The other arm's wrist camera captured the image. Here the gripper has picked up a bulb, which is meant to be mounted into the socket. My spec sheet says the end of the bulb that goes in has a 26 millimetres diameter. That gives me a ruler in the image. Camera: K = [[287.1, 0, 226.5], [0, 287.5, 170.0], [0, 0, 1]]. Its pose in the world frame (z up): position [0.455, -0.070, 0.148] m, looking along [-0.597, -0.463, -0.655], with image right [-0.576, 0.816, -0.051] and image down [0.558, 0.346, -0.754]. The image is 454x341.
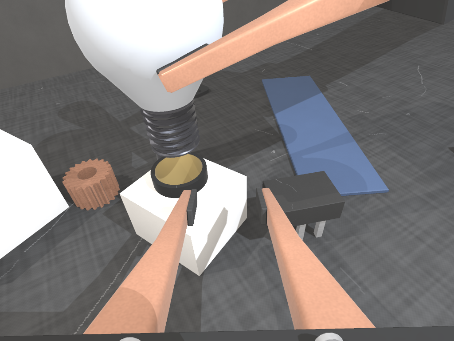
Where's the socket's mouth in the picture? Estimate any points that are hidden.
(178, 168)

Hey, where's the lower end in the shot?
(175, 143)

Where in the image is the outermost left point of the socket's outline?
(154, 173)

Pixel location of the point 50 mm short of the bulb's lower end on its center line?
(154, 43)

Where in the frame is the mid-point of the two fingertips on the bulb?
(149, 55)

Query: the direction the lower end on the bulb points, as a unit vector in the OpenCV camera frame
[0.05, 0.75, 0.66]

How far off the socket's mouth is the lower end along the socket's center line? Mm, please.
17.2 mm

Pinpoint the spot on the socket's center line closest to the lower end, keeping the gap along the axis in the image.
(173, 143)

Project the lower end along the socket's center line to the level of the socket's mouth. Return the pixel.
(180, 168)

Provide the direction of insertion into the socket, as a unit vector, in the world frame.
[0.00, 0.00, -1.00]

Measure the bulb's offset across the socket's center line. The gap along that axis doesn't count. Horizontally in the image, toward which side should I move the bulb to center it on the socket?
The left.

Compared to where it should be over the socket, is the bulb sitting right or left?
right

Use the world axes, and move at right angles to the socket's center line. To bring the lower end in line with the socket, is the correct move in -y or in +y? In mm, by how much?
-y, 1.3 mm

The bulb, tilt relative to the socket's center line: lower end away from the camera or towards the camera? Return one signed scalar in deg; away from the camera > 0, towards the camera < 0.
0

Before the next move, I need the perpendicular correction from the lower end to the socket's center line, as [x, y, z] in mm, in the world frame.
[0.4, -1.3, 0.0]

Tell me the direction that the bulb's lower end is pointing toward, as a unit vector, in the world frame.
[0.00, 0.00, -1.00]
